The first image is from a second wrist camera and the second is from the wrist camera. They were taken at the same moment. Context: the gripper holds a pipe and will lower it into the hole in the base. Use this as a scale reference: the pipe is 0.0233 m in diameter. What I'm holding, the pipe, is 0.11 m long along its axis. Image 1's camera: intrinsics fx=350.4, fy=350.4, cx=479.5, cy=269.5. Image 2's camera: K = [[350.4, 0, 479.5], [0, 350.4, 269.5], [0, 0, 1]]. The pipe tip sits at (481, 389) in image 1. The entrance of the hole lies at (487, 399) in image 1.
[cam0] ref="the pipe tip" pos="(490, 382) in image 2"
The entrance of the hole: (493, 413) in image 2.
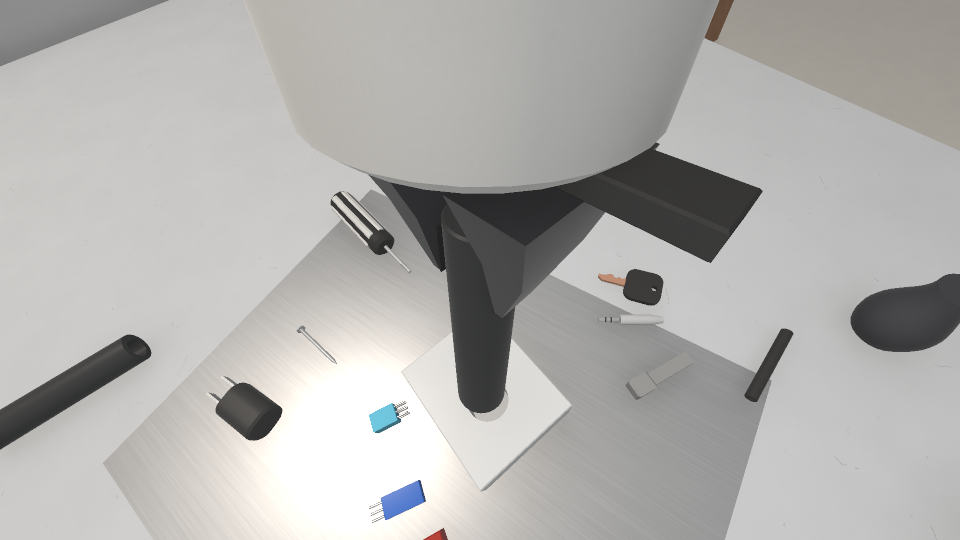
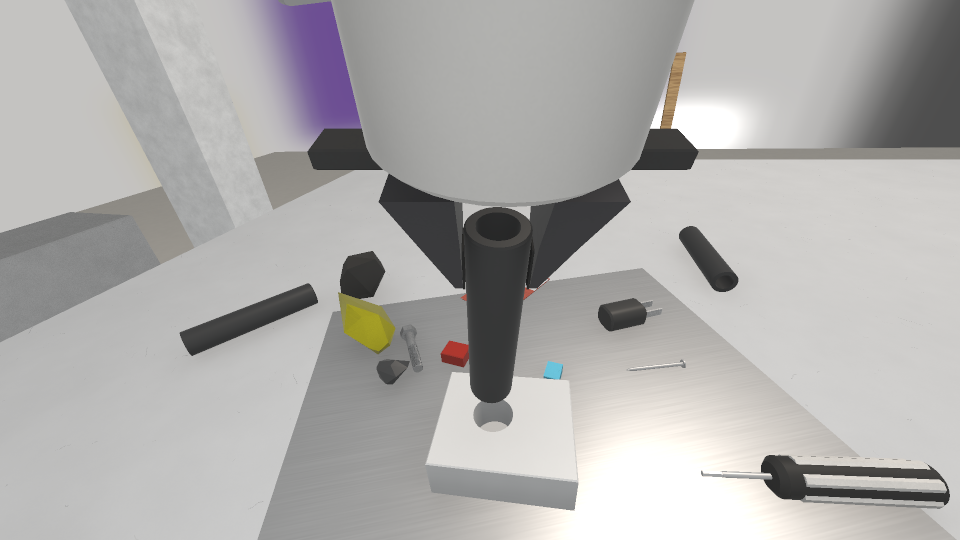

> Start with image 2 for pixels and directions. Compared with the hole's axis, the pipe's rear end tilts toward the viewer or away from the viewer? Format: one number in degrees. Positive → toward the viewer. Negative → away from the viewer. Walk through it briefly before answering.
If it were straight, the pipe would be seen about 42° from end-on
It's seen about 27° from end-on
Its rear end leans 42 - 27 = 15° toward the viewer, so its tip points away from the viewer
Final answer: +15
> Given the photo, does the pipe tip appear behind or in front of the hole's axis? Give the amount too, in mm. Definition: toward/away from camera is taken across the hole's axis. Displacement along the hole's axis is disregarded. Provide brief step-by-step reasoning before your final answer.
Tip at (490, 382), hole at (493, 413)
Gap along the axis ≈ 26.3 mm
Pushed straight in, it lands at (492, 413)
Its miss has a component of 0.2 px away from the viewer
Scale that way ≈ 1.44 px/mm
Offset = 0.2 / 1.44 = 0.1 mm
Final answer: 0.1 mm behind
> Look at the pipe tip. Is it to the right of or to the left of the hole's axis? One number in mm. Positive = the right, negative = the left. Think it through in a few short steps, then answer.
Tip at (490, 382), hole at (493, 413)
Gap along the axis ≈ 26.3 mm
Pushed straight in, it lands at (492, 413)
Its miss has a component of 0.3 px to the left
Scale that way ≈ 1.68 px/mm
Offset = 0.3 / 1.68 = 0.2 mm
Final answer: -0.2
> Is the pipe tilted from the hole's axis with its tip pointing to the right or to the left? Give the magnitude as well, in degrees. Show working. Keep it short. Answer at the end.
Tip at (490, 382)
50 mm back along its center line: (493, 330)
If it were straight, that would be at (486, 310)
The difference has a component of 5.5 px to the right
At about 2.12 px/mm, that's 5.5 / 2.12 = 2.6 mm
Its rear end leans asin(2.6 / 50) = 3° that way, so its tip points to the left
Final answer: 3 degrees left
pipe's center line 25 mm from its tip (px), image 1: (481, 365)
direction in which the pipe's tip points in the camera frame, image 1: [0.00, 0.68, 0.73]
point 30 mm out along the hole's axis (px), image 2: (490, 378)
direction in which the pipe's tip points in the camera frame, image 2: [0.00, 0.71, 0.71]
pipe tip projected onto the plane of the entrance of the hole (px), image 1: (487, 399)
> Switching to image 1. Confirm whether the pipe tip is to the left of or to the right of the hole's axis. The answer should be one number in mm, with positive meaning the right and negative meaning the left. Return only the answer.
0.0
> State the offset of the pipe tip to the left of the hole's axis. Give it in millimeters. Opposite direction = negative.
0.0
